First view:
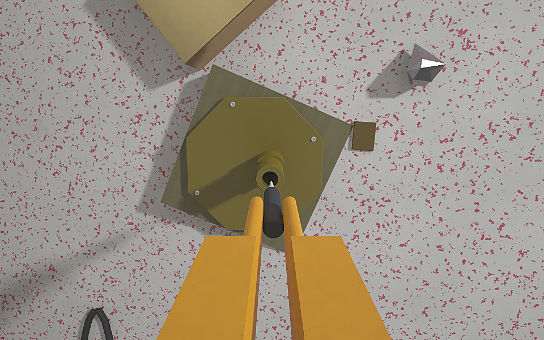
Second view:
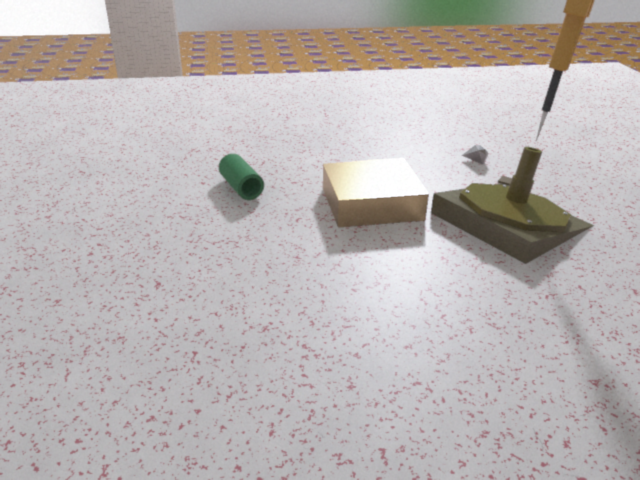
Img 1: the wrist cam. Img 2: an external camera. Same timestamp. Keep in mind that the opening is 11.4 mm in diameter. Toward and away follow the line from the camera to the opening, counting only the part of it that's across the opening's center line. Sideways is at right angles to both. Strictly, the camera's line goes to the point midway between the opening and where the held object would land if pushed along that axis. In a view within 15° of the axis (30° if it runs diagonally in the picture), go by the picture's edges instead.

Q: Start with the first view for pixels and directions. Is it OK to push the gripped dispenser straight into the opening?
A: Yes. It's lined up and straight, so push it straight in.
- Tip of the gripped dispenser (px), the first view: (271, 182)
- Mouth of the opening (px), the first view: (270, 179)
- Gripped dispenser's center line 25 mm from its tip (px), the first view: (271, 190)
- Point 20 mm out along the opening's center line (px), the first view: (269, 186)
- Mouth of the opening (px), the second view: (533, 149)
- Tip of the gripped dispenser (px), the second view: (536, 141)
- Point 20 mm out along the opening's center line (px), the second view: (539, 131)
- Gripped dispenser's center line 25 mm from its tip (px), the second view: (543, 118)
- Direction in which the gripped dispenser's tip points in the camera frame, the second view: [-0.16, 0.90, 0.40]
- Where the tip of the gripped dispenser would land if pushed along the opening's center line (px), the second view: (533, 149)
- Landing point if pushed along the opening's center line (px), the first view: (271, 179)
